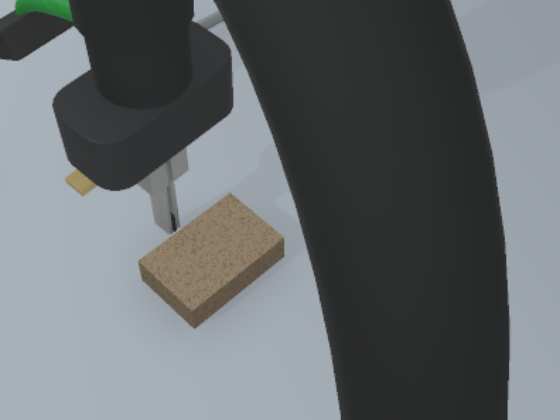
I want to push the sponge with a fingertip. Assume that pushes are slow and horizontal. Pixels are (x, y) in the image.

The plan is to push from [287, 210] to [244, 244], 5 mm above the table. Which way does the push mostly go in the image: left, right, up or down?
left

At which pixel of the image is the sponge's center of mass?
[212, 258]

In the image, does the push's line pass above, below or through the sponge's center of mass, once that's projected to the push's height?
Through it

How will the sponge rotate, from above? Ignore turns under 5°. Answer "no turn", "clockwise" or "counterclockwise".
no turn
